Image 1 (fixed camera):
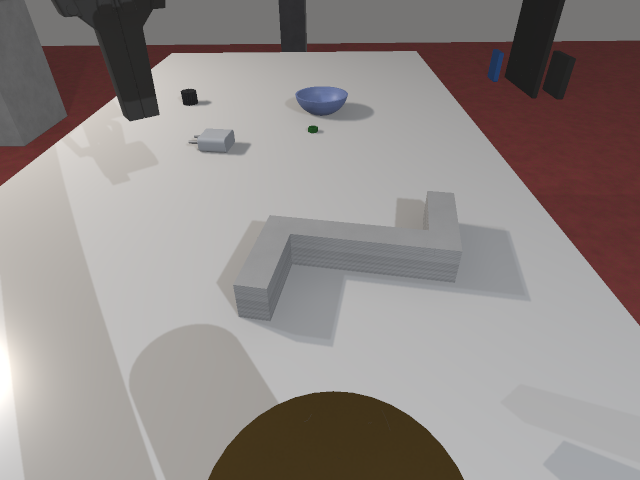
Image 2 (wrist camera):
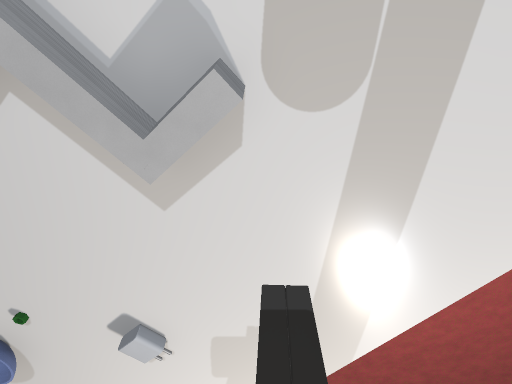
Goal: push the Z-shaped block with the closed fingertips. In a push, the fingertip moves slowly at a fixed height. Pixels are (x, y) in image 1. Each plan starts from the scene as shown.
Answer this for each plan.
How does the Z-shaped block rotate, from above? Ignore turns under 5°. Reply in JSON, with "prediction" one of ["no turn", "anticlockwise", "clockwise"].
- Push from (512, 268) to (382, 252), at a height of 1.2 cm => {"prediction": "no turn"}
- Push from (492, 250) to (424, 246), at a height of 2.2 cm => {"prediction": "no turn"}
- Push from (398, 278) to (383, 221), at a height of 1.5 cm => {"prediction": "anticlockwise"}
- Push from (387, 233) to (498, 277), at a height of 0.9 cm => {"prediction": "clockwise"}
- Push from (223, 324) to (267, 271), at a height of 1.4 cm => {"prediction": "clockwise"}
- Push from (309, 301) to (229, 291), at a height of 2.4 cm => {"prediction": "clockwise"}
